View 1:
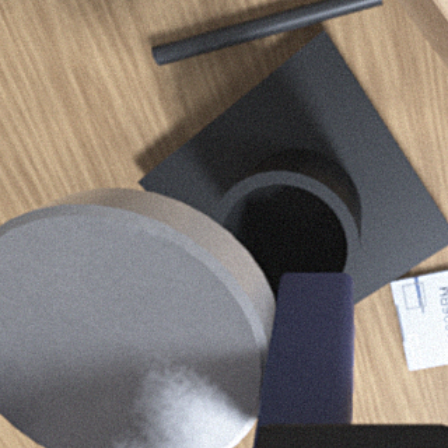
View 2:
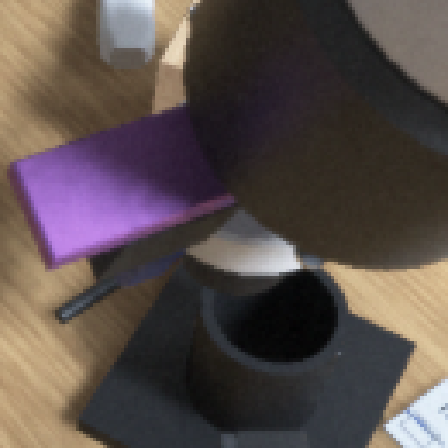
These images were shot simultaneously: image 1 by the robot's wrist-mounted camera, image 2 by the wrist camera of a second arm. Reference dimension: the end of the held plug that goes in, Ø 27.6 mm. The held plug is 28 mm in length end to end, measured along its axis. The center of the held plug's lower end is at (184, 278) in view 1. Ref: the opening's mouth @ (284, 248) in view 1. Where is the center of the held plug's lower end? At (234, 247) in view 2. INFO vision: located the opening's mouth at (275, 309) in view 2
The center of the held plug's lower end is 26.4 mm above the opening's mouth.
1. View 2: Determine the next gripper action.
Move the held plug 12 mm right and 6 mm away from the camera. Then slide it straight in.
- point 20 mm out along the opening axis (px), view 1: (268, 282)
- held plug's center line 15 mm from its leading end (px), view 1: (152, 315)
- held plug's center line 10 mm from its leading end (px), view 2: (241, 217)
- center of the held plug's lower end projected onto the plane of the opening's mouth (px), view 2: (216, 317)
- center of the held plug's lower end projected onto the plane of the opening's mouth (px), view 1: (223, 233)
